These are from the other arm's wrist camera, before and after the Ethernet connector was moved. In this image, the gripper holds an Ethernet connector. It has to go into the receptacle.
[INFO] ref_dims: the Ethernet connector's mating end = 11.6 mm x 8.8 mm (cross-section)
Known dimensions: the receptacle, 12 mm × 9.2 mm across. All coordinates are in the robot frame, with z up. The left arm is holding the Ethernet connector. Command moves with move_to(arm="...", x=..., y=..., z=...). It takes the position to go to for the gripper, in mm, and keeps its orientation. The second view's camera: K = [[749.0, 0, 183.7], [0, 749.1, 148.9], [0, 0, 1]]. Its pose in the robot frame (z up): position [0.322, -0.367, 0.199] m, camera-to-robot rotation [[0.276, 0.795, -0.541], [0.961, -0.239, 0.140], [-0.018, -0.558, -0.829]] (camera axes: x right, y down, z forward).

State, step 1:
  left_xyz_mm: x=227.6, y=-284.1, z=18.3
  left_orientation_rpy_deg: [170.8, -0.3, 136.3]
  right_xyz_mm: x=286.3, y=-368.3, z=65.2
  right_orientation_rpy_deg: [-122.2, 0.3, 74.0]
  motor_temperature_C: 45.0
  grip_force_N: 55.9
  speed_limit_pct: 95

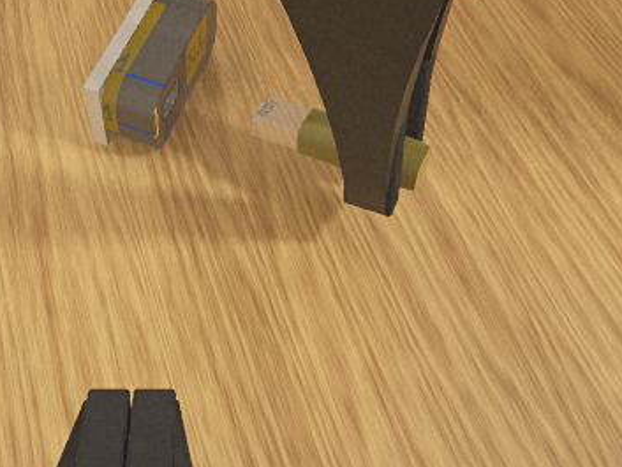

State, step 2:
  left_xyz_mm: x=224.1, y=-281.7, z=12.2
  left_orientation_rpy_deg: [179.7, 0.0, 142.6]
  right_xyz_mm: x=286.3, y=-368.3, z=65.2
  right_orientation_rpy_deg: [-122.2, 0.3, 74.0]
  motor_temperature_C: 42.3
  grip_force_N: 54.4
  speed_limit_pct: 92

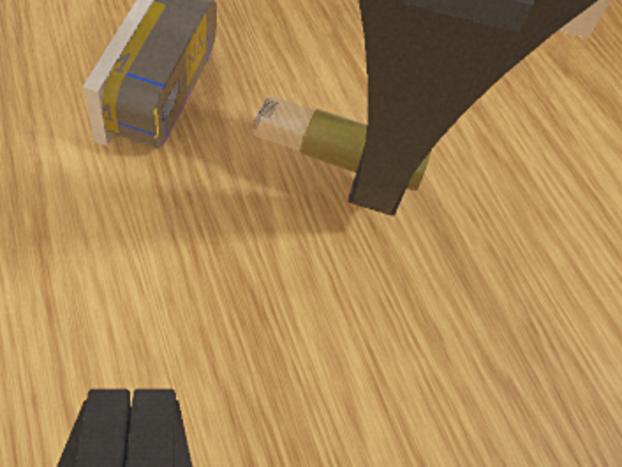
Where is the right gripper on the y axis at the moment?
-368.3
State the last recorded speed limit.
92%
